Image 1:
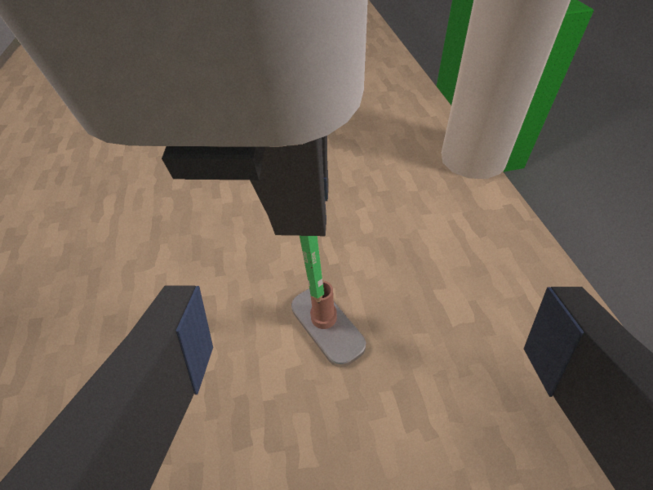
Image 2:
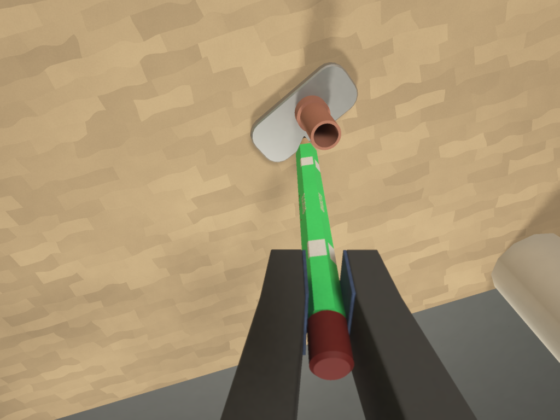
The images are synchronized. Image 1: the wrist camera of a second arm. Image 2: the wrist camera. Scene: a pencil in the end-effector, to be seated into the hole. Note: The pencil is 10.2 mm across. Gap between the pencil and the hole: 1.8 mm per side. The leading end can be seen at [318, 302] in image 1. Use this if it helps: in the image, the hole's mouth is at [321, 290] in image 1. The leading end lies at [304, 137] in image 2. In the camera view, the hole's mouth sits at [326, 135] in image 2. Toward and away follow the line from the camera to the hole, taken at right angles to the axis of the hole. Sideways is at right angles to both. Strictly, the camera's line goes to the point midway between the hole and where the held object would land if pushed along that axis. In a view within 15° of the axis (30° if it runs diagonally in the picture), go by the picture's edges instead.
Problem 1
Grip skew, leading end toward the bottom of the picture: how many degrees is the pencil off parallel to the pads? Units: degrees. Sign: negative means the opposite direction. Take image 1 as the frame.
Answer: 0
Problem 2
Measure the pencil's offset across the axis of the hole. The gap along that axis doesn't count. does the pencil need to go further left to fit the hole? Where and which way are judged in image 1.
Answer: no
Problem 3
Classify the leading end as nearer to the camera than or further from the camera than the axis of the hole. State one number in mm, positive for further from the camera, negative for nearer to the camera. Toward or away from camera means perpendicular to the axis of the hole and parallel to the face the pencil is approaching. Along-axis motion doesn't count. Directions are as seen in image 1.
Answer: -12.2
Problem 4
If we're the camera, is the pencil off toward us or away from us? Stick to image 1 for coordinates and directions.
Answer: toward us
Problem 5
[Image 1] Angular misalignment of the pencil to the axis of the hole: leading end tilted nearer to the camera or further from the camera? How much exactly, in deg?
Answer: Further, 8°
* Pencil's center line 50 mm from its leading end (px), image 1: [313, 269]
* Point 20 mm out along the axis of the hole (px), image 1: [320, 274]
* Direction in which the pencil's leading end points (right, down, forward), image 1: [0.04, 0.52, 0.85]
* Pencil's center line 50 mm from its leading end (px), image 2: [309, 182]
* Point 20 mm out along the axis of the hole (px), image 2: [335, 150]
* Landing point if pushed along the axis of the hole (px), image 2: [303, 135]
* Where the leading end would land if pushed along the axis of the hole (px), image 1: [319, 304]
